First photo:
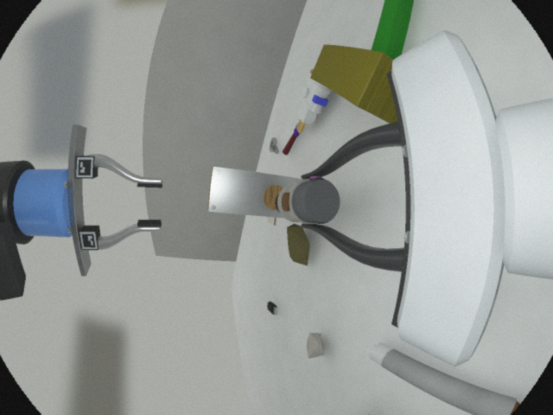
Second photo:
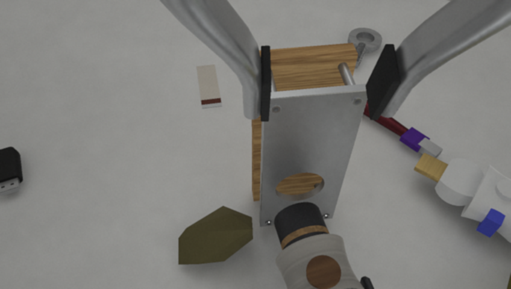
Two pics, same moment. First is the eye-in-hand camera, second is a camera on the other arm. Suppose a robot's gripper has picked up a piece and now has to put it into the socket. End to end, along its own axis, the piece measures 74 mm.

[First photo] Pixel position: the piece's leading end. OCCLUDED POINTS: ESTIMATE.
(286, 203)

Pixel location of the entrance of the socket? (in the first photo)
(275, 197)

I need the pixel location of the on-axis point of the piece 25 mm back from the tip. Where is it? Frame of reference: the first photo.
(296, 202)

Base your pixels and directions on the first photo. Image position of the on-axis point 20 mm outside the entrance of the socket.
(281, 199)

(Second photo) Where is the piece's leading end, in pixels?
(296, 214)

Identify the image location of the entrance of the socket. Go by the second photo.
(299, 187)

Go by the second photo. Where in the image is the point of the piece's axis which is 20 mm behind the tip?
(307, 245)

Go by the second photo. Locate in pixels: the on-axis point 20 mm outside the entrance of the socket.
(307, 217)

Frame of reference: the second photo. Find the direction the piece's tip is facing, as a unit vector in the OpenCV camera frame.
[-0.25, -0.75, 0.62]

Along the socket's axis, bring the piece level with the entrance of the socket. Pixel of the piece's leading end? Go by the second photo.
(291, 196)

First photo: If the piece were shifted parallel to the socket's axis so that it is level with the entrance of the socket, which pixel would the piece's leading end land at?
(282, 202)

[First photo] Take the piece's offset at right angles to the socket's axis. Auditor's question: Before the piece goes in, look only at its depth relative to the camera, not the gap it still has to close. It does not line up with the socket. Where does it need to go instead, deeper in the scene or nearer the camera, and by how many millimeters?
Nearer the camera, 10 mm

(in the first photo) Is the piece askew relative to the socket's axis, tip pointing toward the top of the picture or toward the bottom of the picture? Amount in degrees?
6.8 deg down

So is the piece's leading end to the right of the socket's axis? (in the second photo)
No

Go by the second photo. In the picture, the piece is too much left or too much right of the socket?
Too much left

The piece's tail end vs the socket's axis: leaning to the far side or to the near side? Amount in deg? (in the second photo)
1.5 deg to the far side
